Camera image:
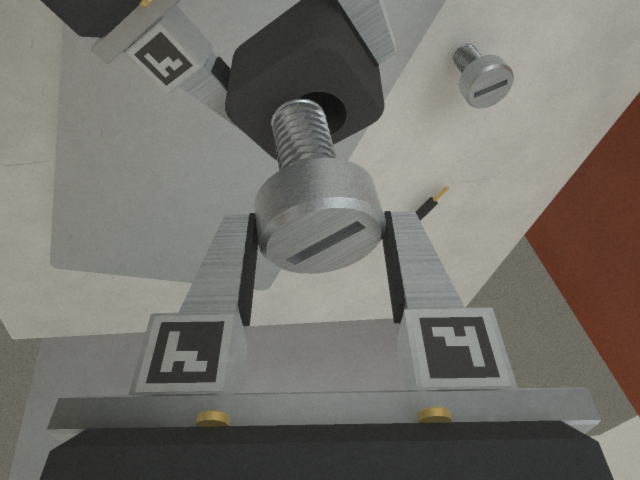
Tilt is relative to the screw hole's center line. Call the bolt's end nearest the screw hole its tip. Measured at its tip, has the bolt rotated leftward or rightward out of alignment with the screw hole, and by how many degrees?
Leftward, 9°
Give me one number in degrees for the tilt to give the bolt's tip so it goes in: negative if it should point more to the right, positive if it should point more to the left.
-9°
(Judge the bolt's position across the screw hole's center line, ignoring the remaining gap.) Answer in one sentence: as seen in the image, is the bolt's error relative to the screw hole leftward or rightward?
Its error is leftward.
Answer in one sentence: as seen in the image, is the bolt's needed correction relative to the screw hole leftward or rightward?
Its needed correction is rightward.
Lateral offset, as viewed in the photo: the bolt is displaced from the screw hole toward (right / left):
Left
